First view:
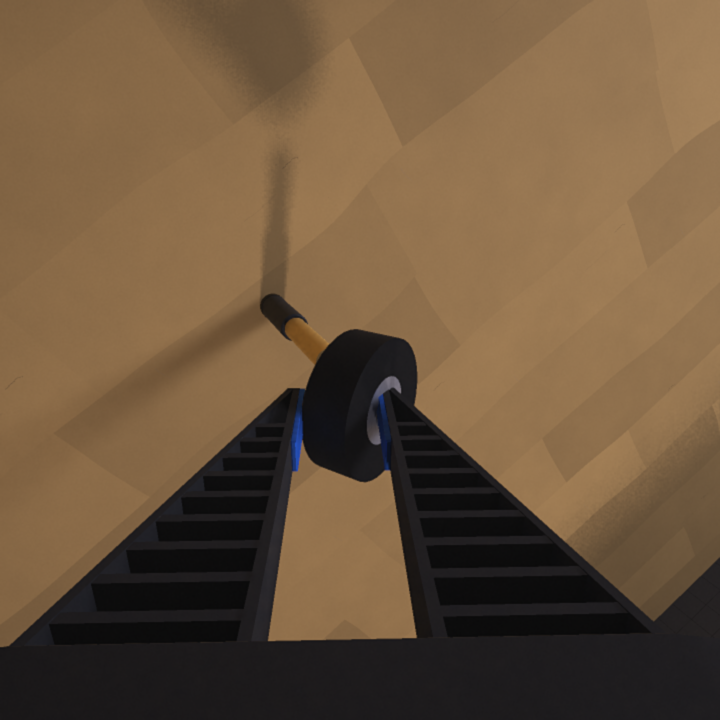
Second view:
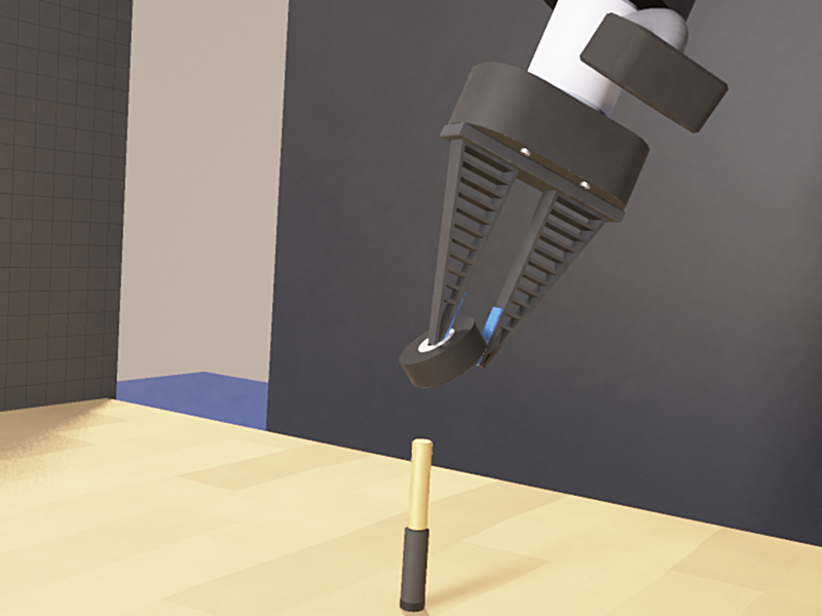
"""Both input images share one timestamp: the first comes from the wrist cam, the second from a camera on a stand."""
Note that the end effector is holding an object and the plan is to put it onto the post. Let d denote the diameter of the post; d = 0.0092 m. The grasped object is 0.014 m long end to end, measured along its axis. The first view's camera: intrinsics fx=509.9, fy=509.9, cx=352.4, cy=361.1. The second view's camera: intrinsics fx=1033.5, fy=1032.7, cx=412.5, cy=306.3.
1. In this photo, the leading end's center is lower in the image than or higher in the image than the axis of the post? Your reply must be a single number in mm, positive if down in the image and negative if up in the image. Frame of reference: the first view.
-3.9

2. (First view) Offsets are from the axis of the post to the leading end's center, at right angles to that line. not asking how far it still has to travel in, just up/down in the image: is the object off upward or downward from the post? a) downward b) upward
b

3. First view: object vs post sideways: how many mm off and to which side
9.6 mm, left

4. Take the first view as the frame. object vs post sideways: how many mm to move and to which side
9.6 mm, right

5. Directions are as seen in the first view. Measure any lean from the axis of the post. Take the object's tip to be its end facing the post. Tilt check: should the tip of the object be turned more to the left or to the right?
right

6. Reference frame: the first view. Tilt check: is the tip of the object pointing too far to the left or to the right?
left
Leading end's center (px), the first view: (342, 397)
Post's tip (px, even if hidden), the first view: (329, 361)
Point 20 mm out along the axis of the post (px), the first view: (351, 382)
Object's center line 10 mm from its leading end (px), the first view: (373, 407)
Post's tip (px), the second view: (422, 441)
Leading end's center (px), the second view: (450, 364)
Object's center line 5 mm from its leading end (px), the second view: (445, 355)
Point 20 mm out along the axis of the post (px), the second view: (425, 398)
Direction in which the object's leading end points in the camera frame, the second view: [0.48, 0.83, 0.27]
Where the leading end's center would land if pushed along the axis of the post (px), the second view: (445, 442)
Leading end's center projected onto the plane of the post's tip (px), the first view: (302, 354)

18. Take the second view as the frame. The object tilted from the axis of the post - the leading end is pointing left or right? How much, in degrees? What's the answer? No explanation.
Right, 32 degrees

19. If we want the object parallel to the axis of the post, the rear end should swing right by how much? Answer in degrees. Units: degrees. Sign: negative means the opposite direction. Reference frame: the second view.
32
